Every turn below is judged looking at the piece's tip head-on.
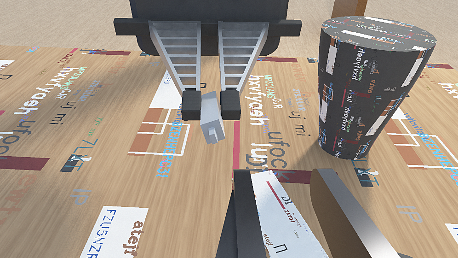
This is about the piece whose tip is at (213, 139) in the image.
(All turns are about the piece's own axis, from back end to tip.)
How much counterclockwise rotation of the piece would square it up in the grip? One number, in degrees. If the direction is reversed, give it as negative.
-18
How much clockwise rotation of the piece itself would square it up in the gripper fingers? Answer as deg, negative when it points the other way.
18
